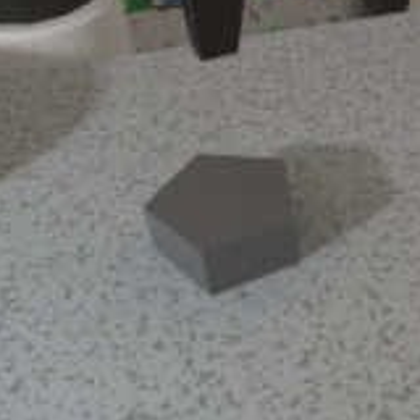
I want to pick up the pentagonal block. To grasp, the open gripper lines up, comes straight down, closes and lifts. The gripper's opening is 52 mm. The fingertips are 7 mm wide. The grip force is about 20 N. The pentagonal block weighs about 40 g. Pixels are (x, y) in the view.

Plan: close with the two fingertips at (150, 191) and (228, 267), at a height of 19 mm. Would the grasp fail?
No
